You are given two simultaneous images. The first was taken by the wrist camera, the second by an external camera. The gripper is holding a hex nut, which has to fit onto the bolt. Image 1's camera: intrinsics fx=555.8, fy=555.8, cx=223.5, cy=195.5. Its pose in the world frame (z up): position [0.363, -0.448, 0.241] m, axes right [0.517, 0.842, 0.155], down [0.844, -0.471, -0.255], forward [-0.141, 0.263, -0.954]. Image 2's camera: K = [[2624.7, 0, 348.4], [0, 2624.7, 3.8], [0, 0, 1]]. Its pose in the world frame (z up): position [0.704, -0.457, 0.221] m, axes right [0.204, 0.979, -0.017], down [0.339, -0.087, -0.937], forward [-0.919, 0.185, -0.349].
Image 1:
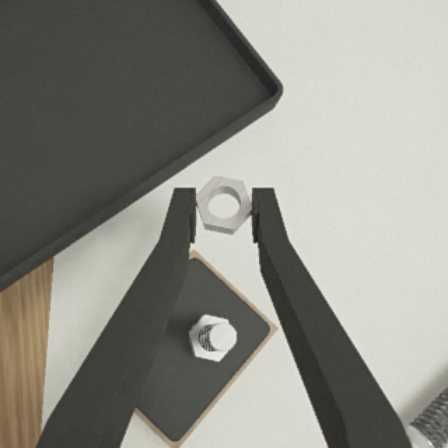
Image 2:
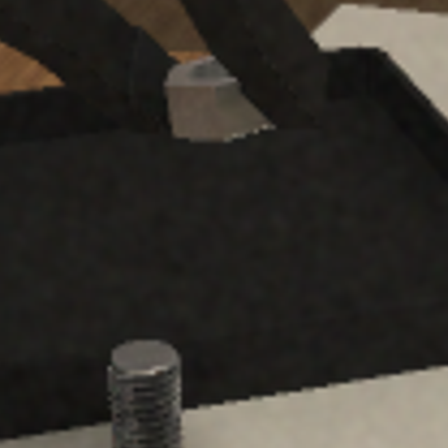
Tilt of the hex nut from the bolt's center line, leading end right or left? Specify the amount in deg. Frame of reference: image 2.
right, 7°
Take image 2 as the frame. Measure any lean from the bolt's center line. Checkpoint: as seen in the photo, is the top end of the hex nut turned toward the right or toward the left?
left
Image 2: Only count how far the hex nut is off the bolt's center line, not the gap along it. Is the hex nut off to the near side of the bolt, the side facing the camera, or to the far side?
far
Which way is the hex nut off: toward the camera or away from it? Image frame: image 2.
Away from the camera, 38 mm.
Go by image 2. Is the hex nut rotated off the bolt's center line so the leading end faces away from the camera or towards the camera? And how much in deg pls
towards, 6°
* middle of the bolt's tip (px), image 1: (223,336)
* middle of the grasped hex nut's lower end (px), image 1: (223,209)
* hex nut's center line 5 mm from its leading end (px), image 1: (223,204)
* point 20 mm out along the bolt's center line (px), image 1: (233,336)
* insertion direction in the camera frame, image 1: [-0.16, 0.25, 0.95]
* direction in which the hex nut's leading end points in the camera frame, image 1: [0.00, 0.30, 0.95]
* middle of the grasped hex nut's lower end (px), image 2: (229,122)
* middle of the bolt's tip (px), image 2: (143,355)
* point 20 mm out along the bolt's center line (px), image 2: (136,225)
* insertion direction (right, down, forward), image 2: [0.02, 0.94, 0.35]
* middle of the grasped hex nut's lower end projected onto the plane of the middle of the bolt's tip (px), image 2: (233,234)
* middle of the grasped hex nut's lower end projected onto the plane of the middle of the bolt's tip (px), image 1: (215,221)
